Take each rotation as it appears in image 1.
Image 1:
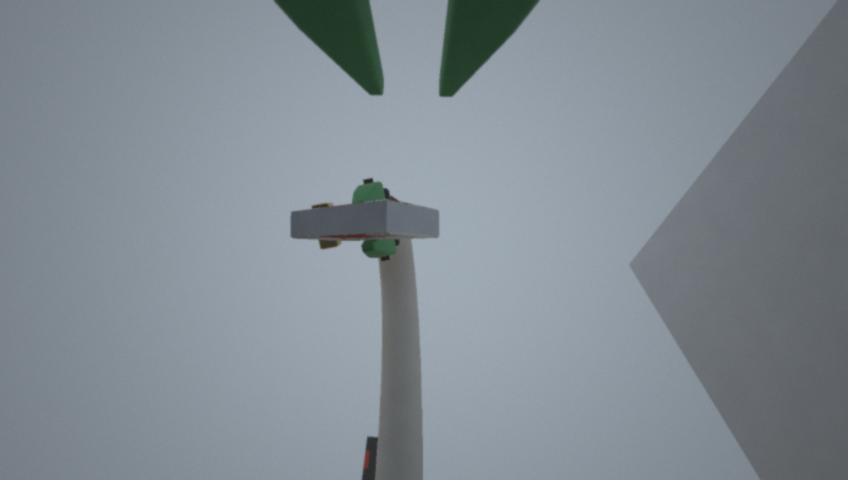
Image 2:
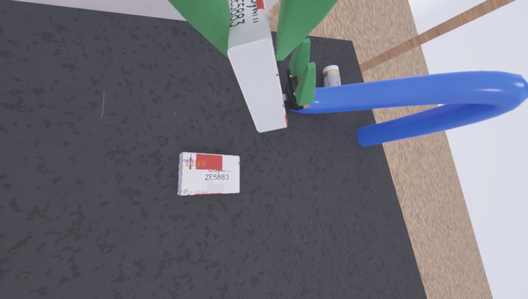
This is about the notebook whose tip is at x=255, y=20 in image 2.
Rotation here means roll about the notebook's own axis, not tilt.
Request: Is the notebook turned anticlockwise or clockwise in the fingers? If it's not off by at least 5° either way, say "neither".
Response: clockwise
